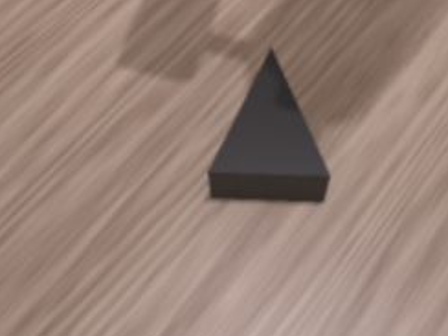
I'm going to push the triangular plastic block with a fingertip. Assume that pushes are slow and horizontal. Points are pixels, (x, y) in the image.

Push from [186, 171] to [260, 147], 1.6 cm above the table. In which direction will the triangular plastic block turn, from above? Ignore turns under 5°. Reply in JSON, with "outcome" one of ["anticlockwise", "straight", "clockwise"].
{"outcome": "anticlockwise"}
